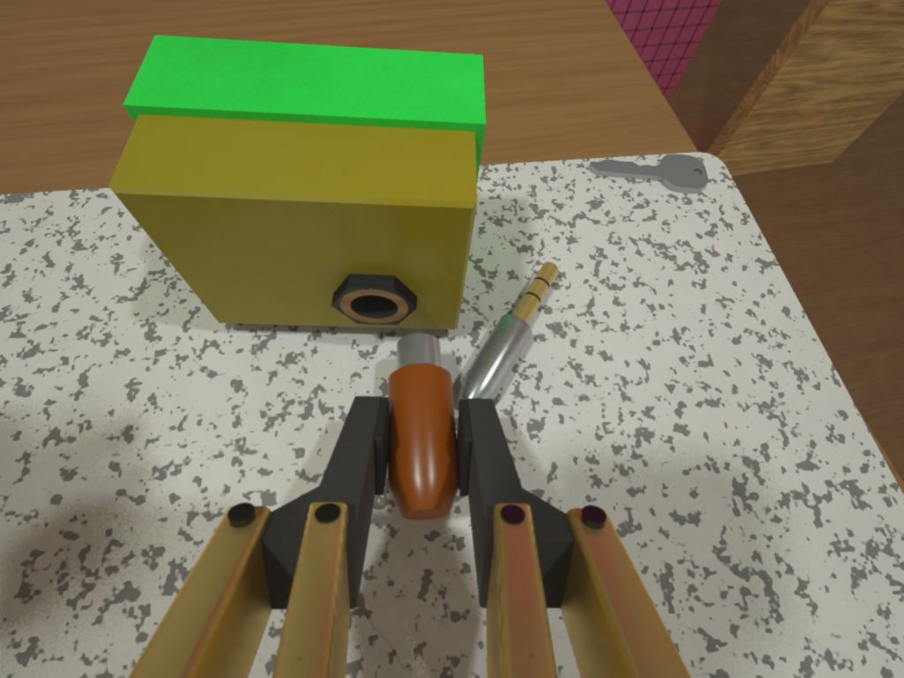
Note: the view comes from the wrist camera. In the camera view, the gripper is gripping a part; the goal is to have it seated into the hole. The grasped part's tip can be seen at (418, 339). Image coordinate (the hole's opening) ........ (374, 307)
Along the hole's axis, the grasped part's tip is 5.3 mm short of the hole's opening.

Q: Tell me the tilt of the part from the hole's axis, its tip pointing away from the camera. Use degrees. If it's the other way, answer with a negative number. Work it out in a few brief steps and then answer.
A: If it were straight, the part would be seen about 64° from end-on
It's seen about 57° from end-on
Its back end leans 64 - 57 = 7° toward the camera, so its tip points away from the camera
=> +7
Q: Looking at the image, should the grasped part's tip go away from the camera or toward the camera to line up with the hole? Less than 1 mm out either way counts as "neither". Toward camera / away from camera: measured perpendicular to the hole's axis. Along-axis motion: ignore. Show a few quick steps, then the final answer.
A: Tip at (418, 339), hole at (374, 307)
Gap along the axis ≈ 5.3 mm
Pushed straight in, it lands at (418, 324)
Its miss has a component of 14.8 px away from the camera
Scale that way ≈ 1.59 px/mm
Offset = 14.8 / 1.59 = 9.3 mm
=> Toward
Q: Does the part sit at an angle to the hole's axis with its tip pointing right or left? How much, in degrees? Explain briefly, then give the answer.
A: Tip at (418, 339)
50 mm back along its center line: (425, 506)
If it were straight, that would be at (412, 510)
The difference has a component of 11.4 px right
At about 3.88 px/mm, that's 11.4 / 3.88 = 2.9 mm
Its back end leans asin(2.9 / 50) = 3° that way, so its tip points left
=> Left, 3°
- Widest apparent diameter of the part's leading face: 30 px
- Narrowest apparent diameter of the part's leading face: 16 px
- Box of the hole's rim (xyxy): [350, 294, 398, 318]
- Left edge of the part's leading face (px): (403, 339)
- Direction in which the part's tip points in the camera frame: [-0.07, -0.84, 0.54]
